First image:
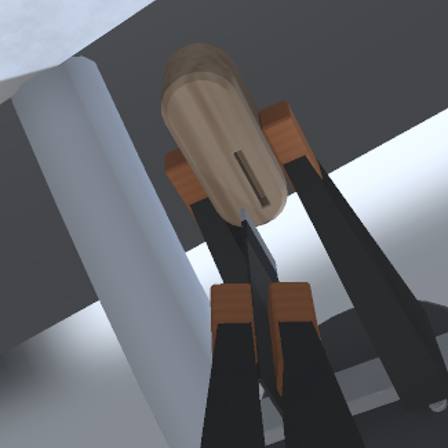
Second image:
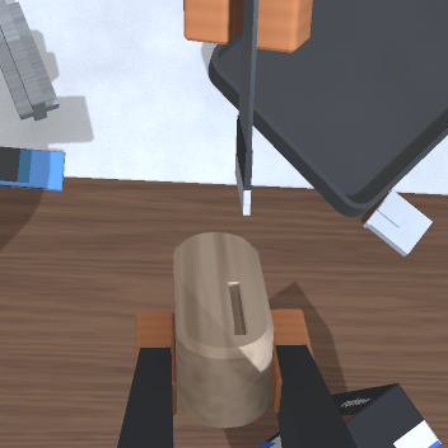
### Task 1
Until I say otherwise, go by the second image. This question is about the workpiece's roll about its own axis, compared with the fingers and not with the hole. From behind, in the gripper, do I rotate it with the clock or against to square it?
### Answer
with
